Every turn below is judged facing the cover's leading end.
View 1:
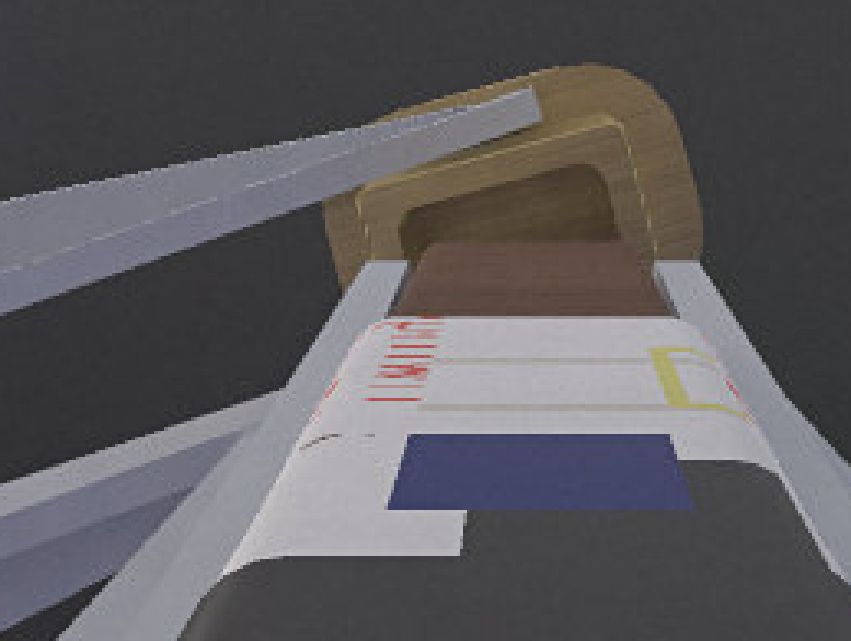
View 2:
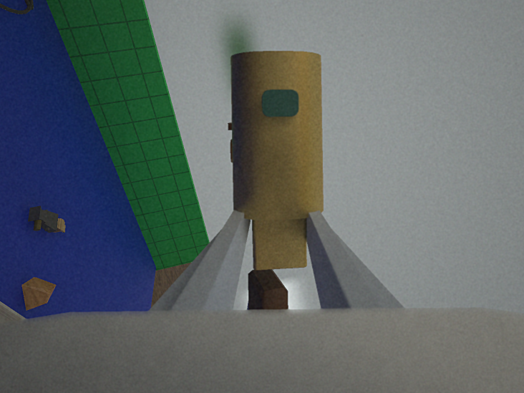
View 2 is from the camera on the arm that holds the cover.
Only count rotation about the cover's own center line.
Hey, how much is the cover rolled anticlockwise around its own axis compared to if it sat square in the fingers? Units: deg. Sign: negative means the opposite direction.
-4
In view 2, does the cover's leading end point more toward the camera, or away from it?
Away
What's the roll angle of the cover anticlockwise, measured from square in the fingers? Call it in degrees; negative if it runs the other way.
-4
